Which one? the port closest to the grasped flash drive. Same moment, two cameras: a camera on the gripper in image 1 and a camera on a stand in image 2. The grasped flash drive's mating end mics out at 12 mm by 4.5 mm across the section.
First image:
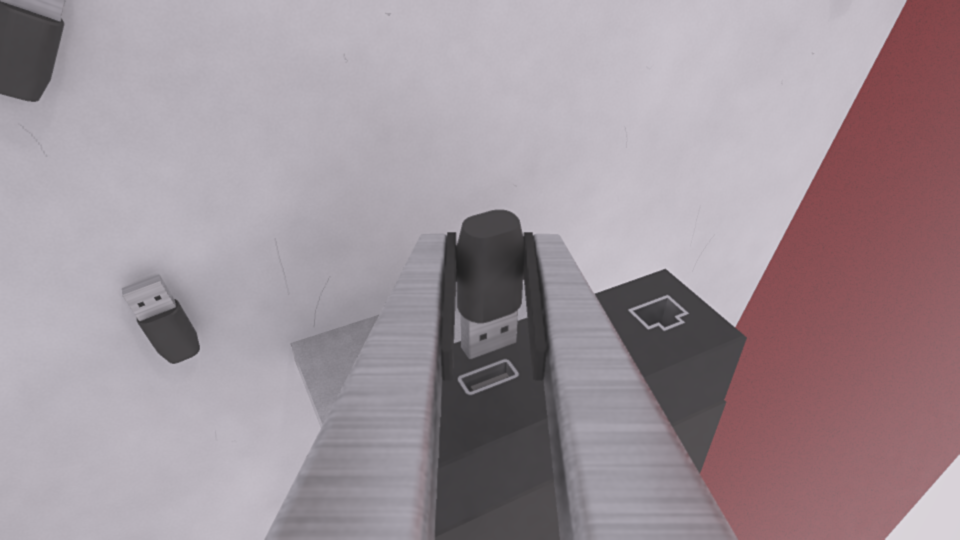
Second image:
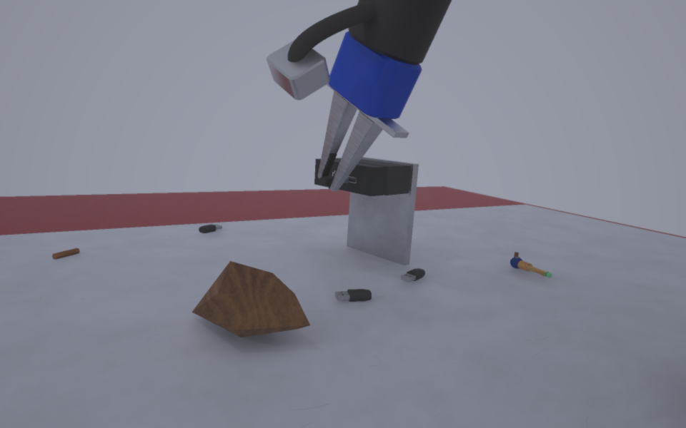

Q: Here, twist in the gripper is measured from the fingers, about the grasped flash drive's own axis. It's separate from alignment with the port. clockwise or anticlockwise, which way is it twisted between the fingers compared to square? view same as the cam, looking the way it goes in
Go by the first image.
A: anticlockwise
